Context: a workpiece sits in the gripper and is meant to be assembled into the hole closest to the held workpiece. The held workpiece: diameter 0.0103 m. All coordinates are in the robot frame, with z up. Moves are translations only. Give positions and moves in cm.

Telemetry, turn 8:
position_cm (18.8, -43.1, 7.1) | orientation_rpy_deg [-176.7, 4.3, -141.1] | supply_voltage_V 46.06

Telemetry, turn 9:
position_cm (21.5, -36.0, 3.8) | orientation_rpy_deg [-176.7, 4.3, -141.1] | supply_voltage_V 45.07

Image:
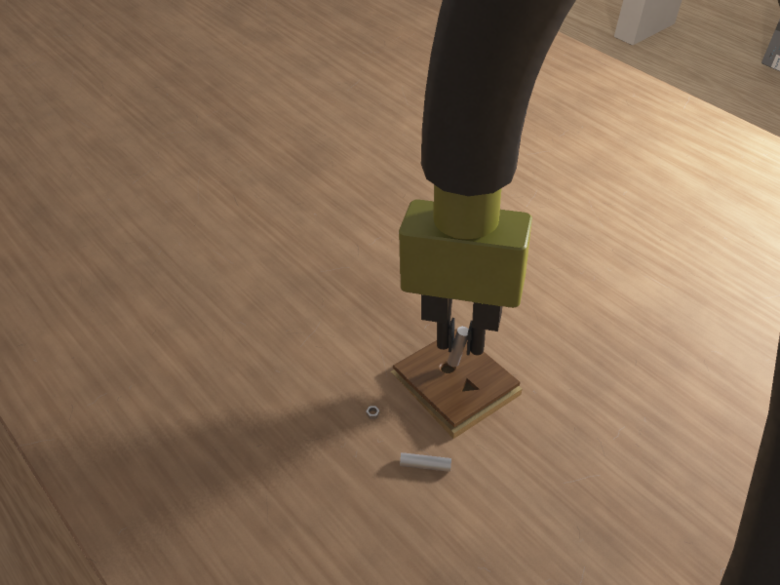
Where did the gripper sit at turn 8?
(18.8, -43.1, 7.1)
